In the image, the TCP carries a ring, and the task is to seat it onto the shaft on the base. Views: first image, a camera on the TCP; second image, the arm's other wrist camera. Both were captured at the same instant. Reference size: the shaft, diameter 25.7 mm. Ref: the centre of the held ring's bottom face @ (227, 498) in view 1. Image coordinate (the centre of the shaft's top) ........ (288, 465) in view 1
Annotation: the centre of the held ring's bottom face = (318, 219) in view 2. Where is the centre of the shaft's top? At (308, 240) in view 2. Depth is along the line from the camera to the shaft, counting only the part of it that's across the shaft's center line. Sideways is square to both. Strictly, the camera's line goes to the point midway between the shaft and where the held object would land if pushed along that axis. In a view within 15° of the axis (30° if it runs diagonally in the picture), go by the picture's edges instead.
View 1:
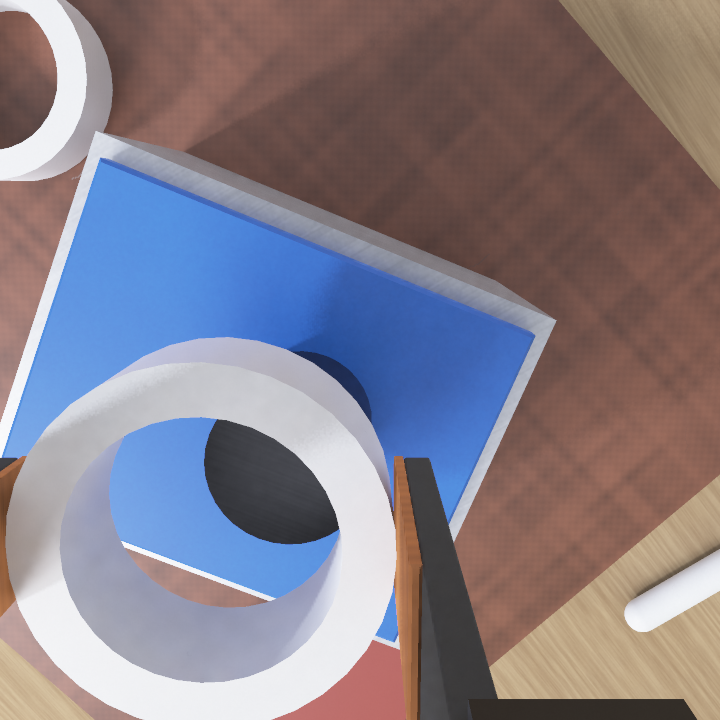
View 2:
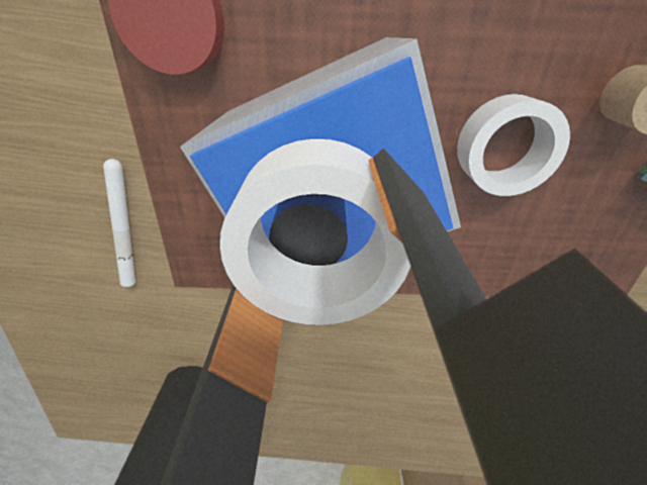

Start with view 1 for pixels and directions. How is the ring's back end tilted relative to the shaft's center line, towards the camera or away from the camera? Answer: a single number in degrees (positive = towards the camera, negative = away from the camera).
1
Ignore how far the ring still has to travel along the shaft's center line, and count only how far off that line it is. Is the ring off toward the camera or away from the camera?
away from the camera
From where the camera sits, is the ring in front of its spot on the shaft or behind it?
behind
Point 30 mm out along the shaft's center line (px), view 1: (264, 552)
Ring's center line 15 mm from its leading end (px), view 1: (208, 538)
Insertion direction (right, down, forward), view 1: [0.01, -0.20, 0.98]
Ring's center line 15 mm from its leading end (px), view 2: (317, 246)
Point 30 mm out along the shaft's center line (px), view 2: (301, 302)
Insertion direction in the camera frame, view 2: [0.02, -0.52, 0.85]
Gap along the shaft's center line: 0.003 m
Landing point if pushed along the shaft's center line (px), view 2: (318, 215)
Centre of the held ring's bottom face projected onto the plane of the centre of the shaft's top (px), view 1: (230, 490)
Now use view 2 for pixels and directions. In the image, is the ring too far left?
No
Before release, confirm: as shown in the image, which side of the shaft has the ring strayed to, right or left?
Right
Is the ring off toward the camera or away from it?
toward
